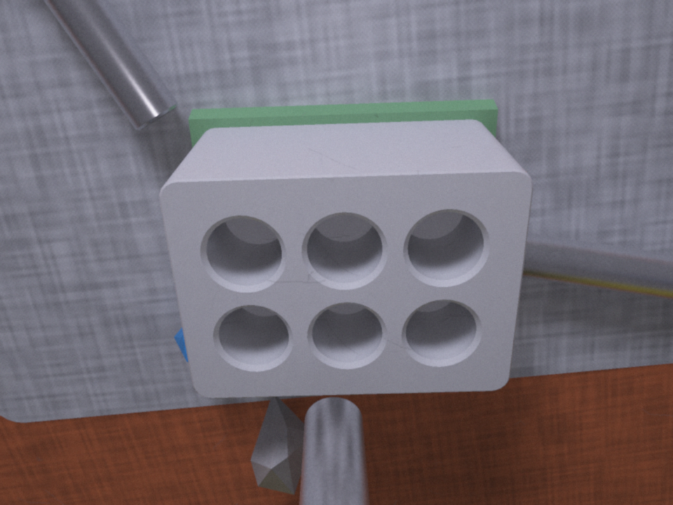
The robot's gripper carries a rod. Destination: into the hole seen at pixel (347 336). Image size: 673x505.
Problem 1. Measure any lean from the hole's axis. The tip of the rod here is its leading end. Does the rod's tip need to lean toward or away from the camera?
It needs to lean toward the camera.
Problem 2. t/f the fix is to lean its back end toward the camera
false
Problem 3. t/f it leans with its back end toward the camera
true
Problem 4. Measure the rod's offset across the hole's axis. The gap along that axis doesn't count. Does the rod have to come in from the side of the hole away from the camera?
Yes
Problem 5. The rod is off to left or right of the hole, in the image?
Left
